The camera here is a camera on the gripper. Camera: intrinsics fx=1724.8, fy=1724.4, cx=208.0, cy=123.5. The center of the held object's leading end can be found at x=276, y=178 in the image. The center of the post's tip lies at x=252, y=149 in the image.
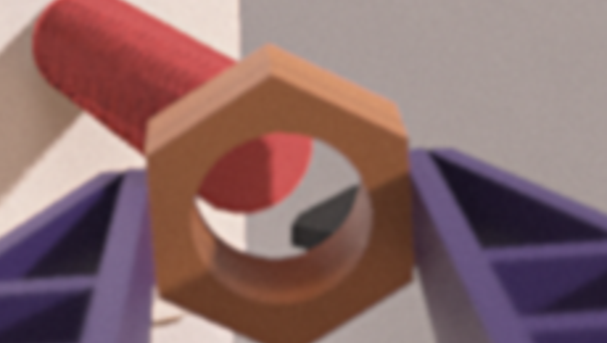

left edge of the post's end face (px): x=187, y=157
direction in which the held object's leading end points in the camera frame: [0.00, -0.27, 0.96]
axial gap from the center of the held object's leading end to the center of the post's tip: 5.2 mm
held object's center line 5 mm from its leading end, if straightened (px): x=309, y=200
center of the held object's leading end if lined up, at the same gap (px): x=284, y=170
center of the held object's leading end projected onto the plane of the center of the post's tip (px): x=244, y=157
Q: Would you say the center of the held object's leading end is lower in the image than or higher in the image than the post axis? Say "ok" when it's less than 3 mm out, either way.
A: ok
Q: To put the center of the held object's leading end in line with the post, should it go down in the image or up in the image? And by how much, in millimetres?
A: up, 0.5 mm
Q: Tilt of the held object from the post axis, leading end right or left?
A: right
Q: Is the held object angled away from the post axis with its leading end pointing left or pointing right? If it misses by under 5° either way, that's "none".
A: right
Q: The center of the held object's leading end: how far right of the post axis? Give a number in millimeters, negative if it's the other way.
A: -0.5
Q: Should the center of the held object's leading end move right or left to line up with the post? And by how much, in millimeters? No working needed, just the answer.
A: right, 0.5 mm
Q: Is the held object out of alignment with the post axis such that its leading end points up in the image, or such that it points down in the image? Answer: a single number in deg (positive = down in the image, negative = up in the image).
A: 0
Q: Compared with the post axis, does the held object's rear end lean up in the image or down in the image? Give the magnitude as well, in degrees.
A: 0°
